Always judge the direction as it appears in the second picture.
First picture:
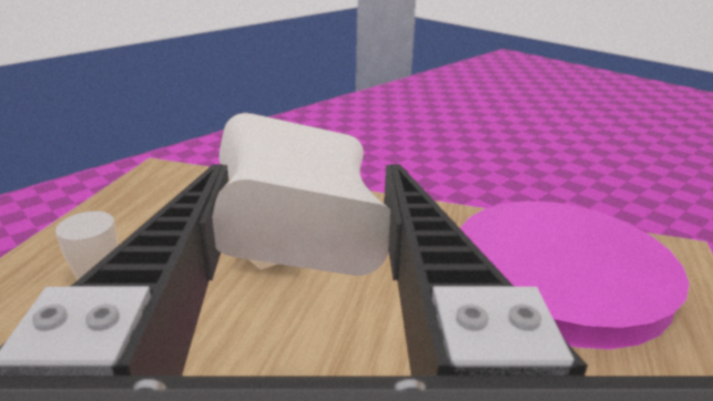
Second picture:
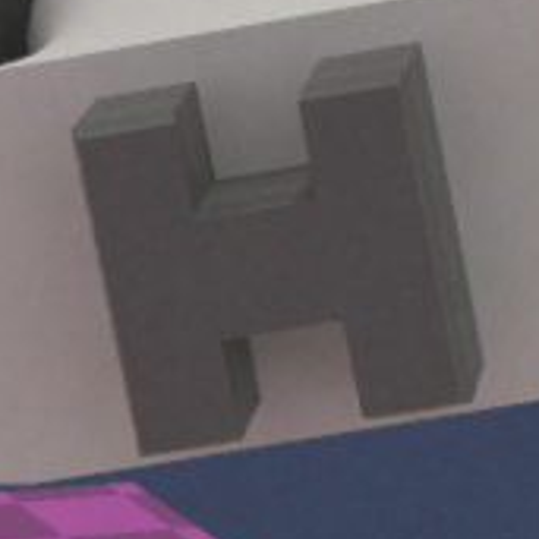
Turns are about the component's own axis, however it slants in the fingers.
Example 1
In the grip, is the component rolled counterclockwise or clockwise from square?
Counterclockwise
